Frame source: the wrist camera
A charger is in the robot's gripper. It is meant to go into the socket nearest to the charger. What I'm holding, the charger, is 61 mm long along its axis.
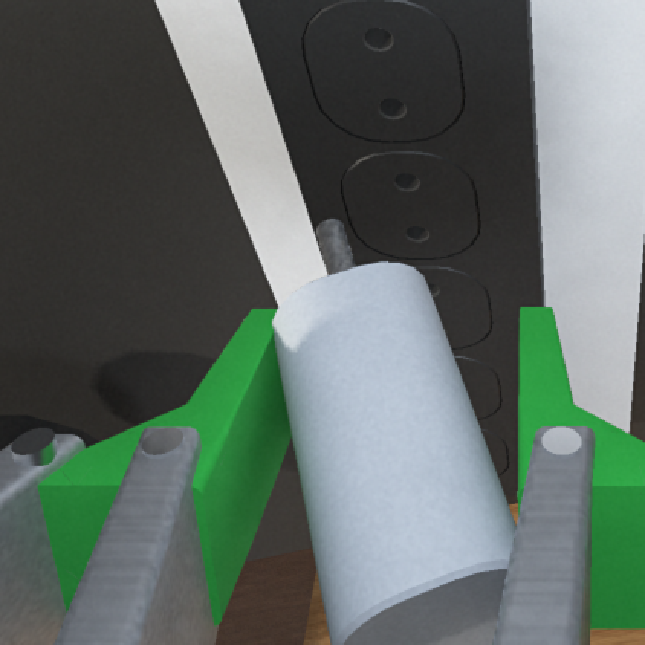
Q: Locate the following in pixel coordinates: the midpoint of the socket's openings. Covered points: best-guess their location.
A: [385, 75]

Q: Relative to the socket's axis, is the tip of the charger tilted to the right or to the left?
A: Left

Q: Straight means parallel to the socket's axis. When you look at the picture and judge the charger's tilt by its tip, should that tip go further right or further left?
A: The tip should go further right.

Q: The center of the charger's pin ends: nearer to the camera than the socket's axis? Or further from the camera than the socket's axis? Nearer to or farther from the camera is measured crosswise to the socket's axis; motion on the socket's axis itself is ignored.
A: Further

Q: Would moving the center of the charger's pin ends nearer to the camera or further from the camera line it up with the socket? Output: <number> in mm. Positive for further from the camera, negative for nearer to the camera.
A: -3.6

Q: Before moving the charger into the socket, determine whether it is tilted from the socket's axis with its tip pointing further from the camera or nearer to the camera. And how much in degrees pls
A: Further, 9 degrees

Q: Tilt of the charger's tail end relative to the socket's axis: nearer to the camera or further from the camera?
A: Nearer

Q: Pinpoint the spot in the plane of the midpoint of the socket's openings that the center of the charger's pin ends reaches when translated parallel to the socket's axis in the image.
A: [374, 86]

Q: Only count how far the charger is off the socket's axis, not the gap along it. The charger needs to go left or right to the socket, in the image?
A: Right

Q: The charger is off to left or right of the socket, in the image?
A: Left

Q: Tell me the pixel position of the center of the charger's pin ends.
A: [338, 263]

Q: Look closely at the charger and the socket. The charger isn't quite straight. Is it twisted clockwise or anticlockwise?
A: clockwise

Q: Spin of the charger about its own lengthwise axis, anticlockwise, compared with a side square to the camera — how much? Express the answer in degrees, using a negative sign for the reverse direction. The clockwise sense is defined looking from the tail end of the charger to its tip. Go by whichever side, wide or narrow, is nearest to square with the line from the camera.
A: -2
